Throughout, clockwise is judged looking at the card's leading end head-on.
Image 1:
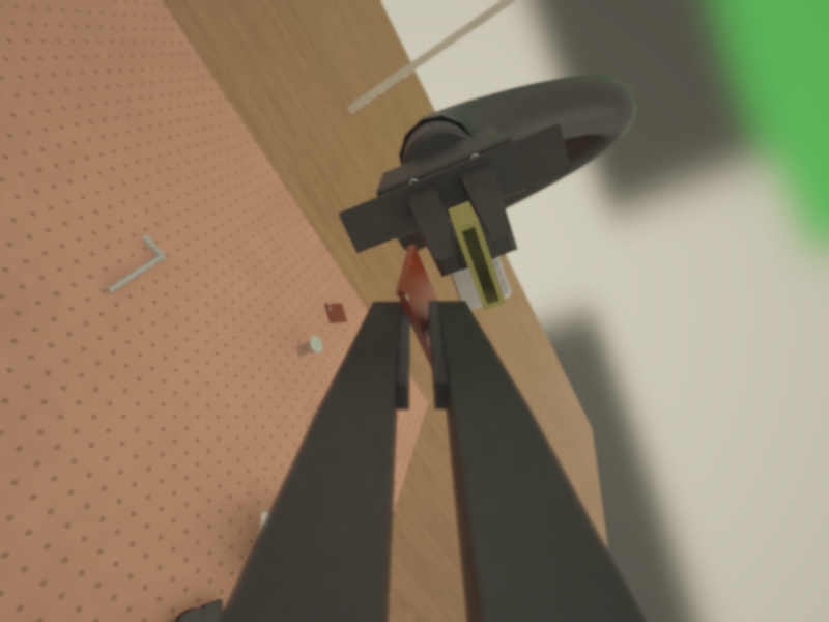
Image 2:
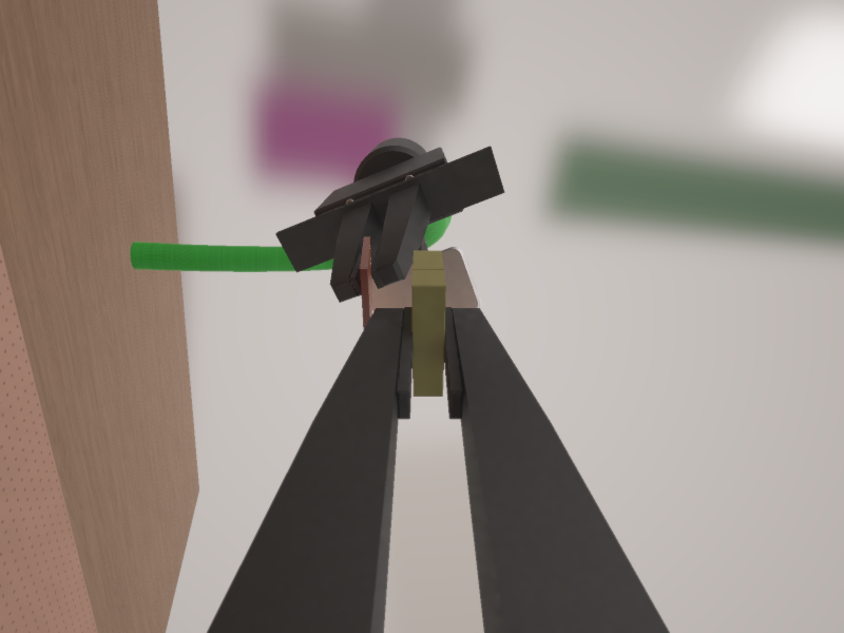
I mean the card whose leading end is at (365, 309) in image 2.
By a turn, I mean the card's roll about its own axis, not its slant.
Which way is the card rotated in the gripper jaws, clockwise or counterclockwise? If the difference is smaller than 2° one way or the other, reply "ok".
Clockwise
